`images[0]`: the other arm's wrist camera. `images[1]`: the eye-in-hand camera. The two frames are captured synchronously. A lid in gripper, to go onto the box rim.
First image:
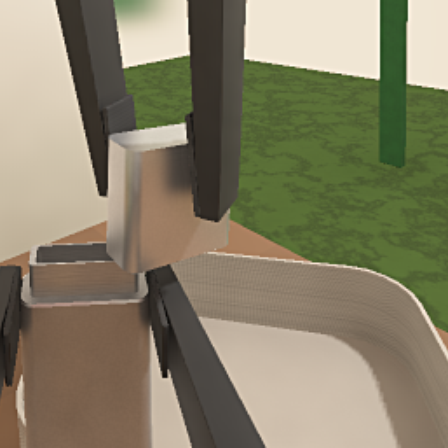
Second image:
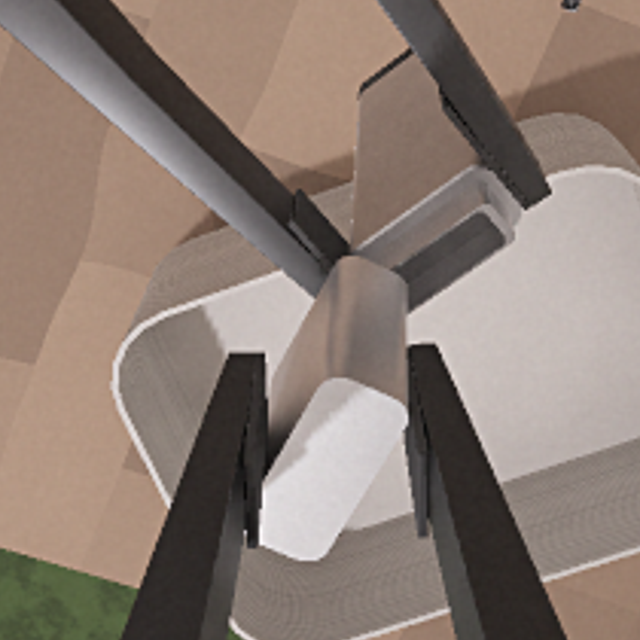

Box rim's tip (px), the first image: (83, 252)
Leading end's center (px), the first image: (168, 246)
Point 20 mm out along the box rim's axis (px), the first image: (81, 188)
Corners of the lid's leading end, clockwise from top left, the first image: (101, 247), (200, 221), (234, 245), (128, 277)
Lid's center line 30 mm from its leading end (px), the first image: (171, 149)
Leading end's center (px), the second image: (338, 335)
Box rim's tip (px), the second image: (438, 264)
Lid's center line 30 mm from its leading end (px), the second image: (325, 451)
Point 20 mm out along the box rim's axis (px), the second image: (446, 325)
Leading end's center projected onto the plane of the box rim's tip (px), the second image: (338, 332)
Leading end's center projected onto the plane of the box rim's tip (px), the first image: (168, 249)

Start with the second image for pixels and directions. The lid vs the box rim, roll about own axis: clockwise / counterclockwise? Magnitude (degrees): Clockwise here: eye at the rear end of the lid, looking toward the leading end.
Counterclockwise, 25°

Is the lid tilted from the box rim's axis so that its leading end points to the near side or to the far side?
Near side

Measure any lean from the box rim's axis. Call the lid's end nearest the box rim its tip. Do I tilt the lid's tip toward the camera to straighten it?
No.

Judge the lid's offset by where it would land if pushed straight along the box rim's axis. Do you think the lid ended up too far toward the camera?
No

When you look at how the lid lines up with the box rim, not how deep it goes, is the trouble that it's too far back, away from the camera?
Yes

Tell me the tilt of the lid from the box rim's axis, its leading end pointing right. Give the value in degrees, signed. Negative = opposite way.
2

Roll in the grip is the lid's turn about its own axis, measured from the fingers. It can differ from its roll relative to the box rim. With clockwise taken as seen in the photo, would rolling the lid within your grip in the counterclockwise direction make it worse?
No

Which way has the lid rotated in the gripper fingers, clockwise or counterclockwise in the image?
Clockwise

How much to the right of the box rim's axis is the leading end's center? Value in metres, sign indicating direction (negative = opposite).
-0.021

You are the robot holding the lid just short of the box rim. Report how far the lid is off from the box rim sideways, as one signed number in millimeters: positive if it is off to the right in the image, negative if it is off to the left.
-21 mm
